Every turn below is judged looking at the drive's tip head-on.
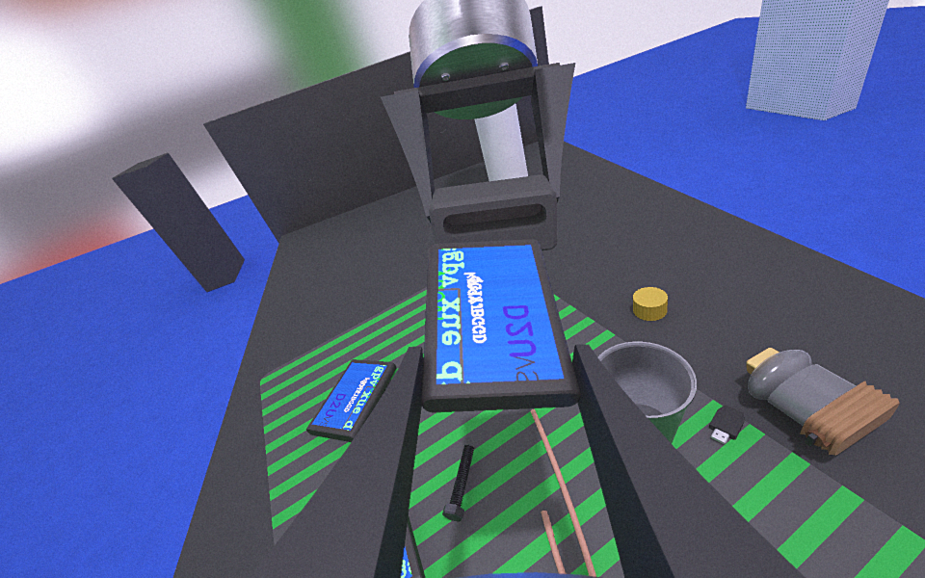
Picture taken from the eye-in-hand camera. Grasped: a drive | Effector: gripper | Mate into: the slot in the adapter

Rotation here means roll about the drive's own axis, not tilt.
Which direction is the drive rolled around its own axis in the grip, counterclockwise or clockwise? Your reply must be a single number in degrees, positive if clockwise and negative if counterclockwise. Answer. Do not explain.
0
